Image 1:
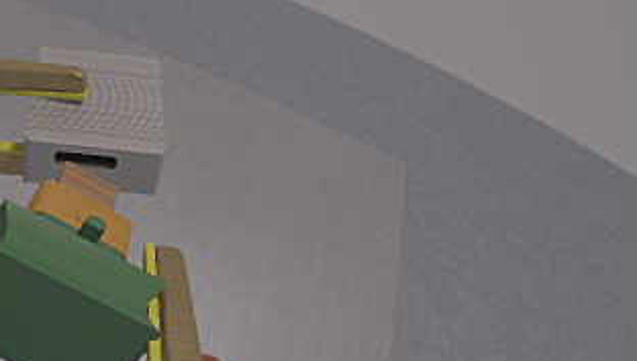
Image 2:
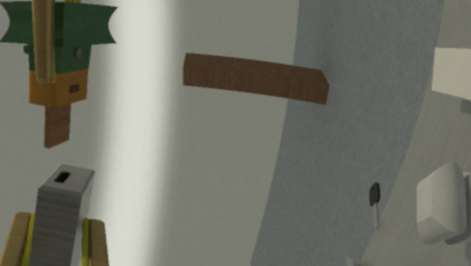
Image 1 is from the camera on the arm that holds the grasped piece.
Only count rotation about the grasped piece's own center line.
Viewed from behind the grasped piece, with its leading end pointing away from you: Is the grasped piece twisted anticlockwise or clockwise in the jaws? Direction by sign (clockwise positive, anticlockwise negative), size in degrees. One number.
22
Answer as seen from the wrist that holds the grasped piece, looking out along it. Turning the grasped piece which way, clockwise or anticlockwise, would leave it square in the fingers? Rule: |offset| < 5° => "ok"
anticlockwise
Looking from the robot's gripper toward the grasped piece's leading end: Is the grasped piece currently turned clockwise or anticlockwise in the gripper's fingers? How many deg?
22° clockwise
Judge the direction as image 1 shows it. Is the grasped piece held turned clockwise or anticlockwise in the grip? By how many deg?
22° clockwise
